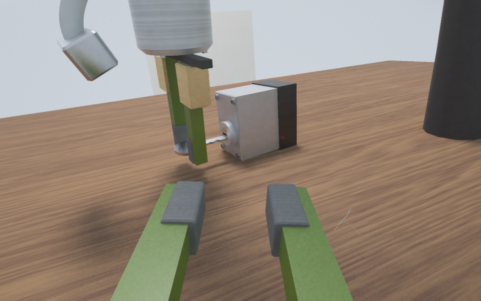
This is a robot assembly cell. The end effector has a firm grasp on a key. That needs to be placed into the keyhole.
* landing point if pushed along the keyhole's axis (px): (226, 137)
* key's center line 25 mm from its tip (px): (204, 143)
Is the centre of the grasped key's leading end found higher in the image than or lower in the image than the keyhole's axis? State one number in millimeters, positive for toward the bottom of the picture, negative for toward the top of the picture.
4
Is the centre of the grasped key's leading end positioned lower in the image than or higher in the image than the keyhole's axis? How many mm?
lower, 4 mm
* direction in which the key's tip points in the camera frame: [0.86, -0.26, 0.44]
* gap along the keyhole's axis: 0 mm
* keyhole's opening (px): (224, 134)
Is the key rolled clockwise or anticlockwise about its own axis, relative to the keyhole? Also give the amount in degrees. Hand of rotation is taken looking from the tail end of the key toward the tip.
Hard to tell from this view: probably between 47 deg clockwise and 10 deg anticlockwise. A closer look or another angle would help.
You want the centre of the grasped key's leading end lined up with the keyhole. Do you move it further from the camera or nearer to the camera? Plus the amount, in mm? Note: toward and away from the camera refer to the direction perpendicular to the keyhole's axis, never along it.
Can't tell exactly from this view: somewhere between 5 mm nearer and 6 mm further. I'd look again from closer, or from another side.
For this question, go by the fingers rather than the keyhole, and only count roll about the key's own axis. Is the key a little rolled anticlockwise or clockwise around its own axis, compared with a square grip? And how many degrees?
Can't tell exactly from this view: somewhere between 41 deg clockwise and 17 deg anticlockwise. I'd look again from closer, or from another side.
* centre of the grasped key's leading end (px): (226, 137)
